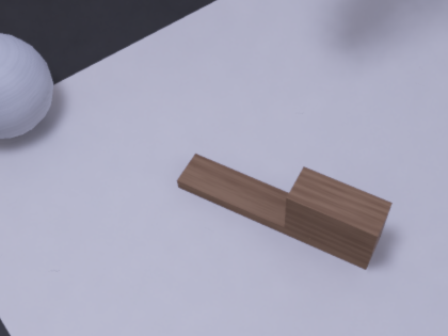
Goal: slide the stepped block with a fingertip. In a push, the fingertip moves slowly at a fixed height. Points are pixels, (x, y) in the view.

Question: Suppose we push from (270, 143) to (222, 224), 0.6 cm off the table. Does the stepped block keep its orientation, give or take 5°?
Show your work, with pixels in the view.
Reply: In the view, it goes mostly down.
The center of mass is at (313, 213). Projected to the push's height, it's at (312, 223).
The push's line passes left of the center of mass.
Pushing down, left of the center of mass, turns it counterclockwise.
Answer: No
